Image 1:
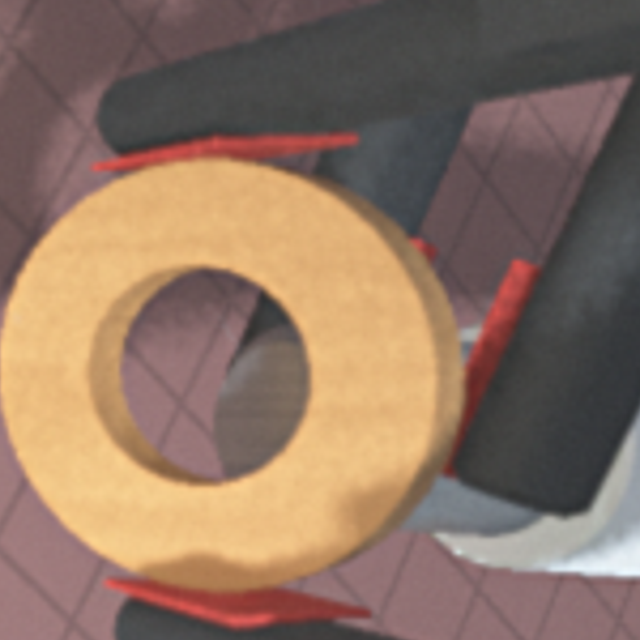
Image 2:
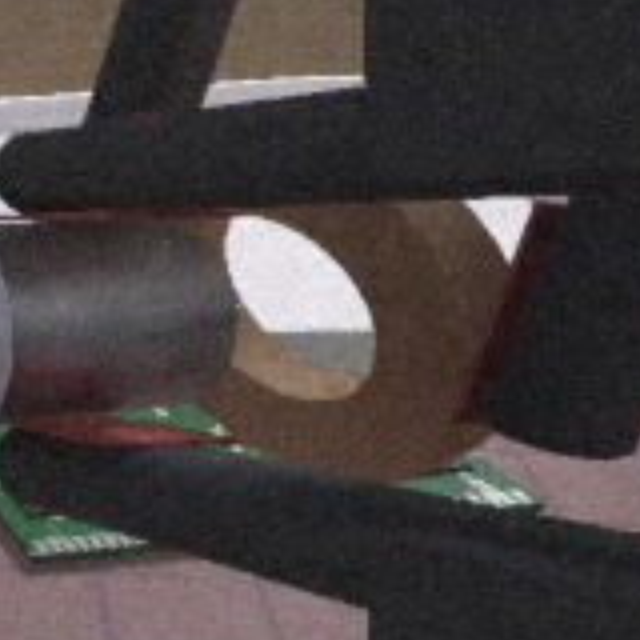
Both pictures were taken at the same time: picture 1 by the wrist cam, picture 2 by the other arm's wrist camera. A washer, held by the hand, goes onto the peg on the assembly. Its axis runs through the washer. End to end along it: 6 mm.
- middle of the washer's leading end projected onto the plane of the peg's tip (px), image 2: x=209, y=312
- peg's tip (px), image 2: x=175, y=310
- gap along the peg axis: 7 mm
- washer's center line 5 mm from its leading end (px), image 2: x=310, y=287
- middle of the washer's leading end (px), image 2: x=273, y=308
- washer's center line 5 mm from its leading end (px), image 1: x=198, y=375
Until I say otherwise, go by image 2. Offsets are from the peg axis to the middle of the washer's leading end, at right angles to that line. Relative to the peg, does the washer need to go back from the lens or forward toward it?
Back from the lens, 4 mm.
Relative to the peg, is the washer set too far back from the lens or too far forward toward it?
Too far forward toward the lens, 4 mm.
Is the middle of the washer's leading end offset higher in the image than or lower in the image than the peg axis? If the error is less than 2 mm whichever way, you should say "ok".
ok
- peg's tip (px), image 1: x=275, y=421
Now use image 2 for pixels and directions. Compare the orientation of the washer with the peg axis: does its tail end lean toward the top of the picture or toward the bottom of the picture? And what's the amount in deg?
up, 22°
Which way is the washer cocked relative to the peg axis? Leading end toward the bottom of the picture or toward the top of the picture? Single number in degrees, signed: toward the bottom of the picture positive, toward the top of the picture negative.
+22
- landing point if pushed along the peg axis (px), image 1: x=288, y=378
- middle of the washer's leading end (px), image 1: x=225, y=372
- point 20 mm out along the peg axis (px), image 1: x=103, y=406
